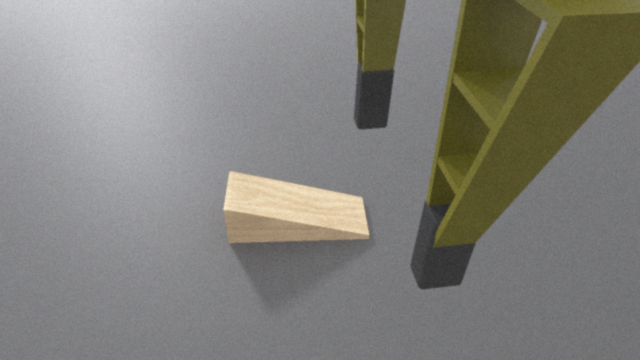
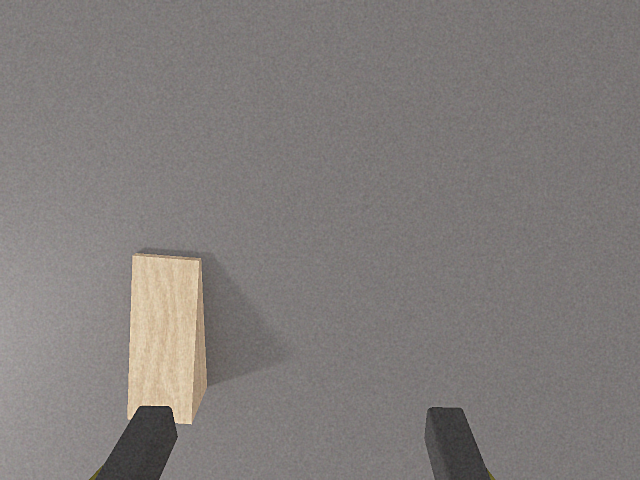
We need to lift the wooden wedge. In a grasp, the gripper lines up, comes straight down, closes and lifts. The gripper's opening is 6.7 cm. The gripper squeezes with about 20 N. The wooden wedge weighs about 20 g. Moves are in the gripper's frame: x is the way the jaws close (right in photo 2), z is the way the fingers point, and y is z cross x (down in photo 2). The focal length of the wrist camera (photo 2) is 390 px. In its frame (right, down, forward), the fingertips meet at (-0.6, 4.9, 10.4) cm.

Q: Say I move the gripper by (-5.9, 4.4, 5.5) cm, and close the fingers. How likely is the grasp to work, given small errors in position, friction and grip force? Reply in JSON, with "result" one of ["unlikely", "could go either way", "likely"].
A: {"result": "unlikely"}

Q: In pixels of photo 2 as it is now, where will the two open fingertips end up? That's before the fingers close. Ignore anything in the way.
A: (108, 396) and (256, 396)

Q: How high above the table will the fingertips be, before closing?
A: 3.0 cm
